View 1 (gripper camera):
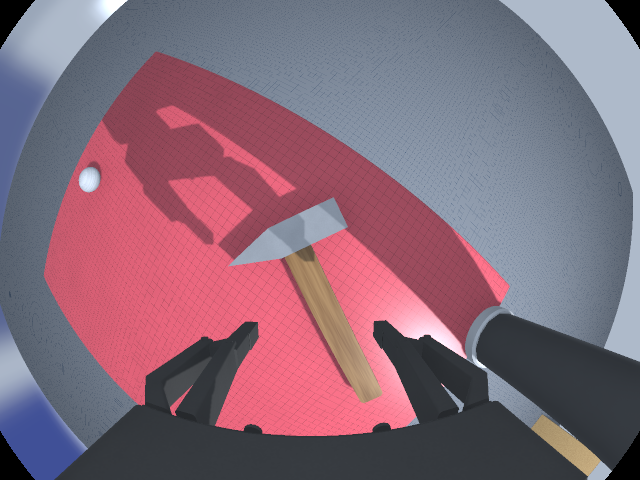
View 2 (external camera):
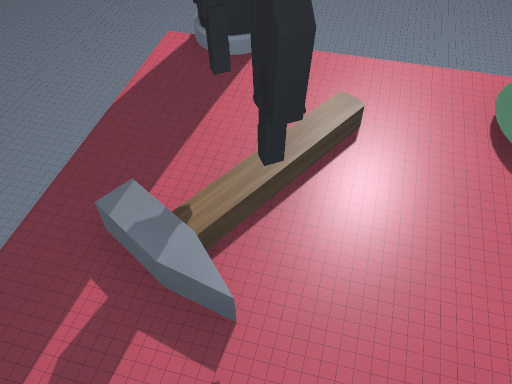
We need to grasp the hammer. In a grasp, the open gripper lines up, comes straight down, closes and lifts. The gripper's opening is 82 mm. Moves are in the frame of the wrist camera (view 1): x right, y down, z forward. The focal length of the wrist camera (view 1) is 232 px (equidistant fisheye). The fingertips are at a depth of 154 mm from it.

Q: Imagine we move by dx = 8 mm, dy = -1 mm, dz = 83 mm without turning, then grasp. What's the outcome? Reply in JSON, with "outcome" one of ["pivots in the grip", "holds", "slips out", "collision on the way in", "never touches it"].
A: {"outcome": "pivots in the grip"}

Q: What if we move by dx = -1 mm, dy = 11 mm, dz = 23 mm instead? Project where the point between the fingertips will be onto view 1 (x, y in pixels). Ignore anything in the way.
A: (314, 332)

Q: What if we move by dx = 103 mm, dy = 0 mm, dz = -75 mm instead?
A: (512, 362)
